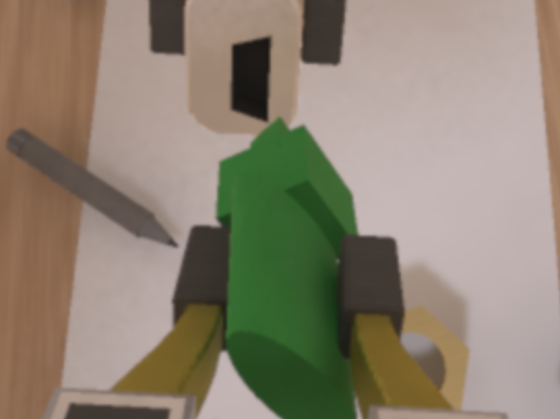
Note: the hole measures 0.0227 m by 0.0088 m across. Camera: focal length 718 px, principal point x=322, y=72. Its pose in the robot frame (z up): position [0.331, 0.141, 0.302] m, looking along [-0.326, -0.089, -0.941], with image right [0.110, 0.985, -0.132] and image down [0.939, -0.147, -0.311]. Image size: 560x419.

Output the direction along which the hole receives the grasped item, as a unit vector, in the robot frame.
[-0.73, 0.00, -0.69]
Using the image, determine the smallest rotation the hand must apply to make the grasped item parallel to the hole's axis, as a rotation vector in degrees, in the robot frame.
[2, -8, -2]
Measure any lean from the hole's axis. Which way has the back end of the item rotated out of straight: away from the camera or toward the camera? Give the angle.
Away from the camera, 7°
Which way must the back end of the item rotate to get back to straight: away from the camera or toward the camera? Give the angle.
Toward the camera, 7°
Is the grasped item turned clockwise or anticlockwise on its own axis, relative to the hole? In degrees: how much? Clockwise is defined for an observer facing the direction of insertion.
Anticlockwise, 31°
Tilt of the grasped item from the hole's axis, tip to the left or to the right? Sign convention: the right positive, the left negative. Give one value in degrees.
-6
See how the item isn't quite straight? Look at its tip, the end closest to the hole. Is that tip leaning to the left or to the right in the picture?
Left
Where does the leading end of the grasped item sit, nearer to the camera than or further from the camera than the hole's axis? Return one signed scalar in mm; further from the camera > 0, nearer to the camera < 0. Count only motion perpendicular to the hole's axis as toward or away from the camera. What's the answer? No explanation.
4.6
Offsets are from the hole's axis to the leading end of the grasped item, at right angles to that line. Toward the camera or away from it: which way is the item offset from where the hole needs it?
Away
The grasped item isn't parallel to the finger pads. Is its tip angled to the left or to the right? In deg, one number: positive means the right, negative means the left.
-5
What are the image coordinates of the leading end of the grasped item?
x=286, y=147
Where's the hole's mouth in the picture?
x=250, y=79
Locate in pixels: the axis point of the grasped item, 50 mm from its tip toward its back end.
x=296, y=367
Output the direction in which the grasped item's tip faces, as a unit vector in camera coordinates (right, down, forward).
[-0.07, -0.58, 0.81]
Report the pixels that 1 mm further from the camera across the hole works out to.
3.9
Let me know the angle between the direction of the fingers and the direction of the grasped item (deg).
9°
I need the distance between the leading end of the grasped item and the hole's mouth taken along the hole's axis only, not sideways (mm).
18.2 mm
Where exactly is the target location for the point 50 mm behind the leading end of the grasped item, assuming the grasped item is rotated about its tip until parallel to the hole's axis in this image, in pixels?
x=267, y=339
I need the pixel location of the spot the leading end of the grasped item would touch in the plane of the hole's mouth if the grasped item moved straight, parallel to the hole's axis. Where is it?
x=290, y=103
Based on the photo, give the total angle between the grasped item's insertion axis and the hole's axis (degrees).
9°
